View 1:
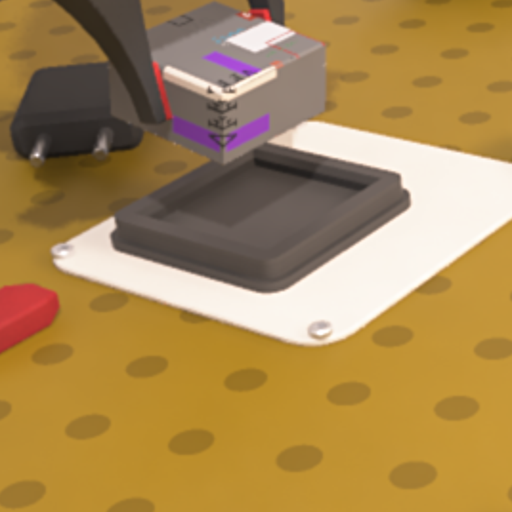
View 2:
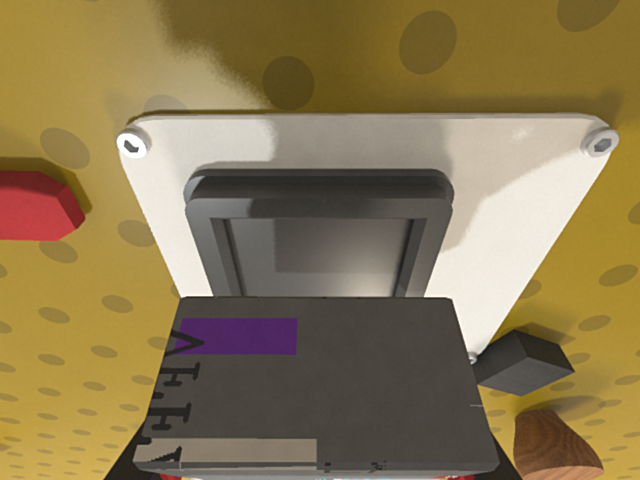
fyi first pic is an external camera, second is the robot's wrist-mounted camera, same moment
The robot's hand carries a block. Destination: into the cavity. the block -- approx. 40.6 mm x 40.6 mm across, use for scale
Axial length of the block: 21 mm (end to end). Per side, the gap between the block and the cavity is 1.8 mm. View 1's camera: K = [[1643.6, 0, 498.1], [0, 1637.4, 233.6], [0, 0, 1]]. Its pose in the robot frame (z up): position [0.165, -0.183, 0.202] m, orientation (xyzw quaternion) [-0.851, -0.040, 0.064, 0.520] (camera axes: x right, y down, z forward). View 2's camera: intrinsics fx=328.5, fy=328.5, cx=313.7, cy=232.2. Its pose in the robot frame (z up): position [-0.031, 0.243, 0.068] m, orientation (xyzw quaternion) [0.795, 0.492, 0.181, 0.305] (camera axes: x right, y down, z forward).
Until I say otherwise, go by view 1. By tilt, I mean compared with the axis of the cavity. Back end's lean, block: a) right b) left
a

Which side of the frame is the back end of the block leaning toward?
Right

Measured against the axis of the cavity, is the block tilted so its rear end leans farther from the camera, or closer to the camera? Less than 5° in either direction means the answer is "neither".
Closer

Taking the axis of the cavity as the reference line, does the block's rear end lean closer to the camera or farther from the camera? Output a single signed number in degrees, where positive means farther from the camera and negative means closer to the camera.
-6

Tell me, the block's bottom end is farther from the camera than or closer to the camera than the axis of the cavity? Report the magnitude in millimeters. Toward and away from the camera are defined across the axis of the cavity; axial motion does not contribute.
6.9 mm farther
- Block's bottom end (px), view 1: (219, 115)
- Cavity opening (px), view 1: (259, 195)
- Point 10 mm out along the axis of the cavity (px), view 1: (254, 162)
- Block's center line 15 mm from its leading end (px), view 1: (218, 65)
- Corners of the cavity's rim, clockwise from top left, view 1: (144, 211), (252, 151), (371, 179), (266, 245)
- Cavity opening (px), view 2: (318, 287)
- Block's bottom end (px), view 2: (315, 344)
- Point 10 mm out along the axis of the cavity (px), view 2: (317, 319)
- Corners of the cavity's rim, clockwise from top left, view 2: (220, 224), (416, 224), (388, 332), (247, 331)
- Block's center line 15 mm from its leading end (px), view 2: (315, 431)
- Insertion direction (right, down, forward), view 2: [0.01, -0.66, 0.75]
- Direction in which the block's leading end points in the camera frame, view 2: [0.00, -0.77, 0.63]
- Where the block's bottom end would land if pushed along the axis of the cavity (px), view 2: (316, 261)
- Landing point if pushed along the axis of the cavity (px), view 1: (231, 189)
